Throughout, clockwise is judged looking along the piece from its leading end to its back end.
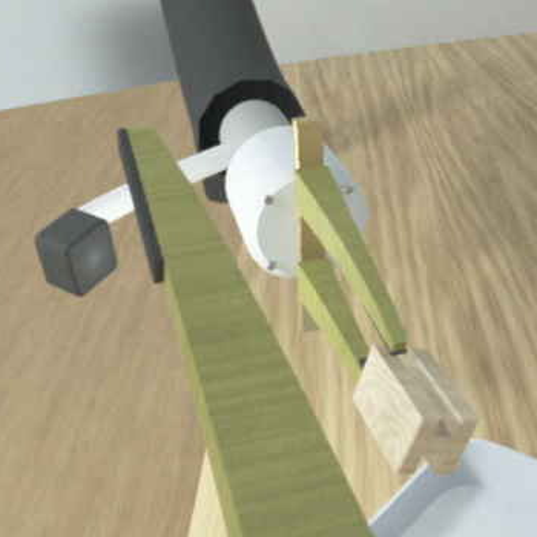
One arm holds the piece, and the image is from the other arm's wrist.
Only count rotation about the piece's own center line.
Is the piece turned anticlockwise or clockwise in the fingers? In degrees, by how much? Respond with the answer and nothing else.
18 deg clockwise

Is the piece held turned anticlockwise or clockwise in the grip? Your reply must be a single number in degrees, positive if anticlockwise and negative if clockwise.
-18
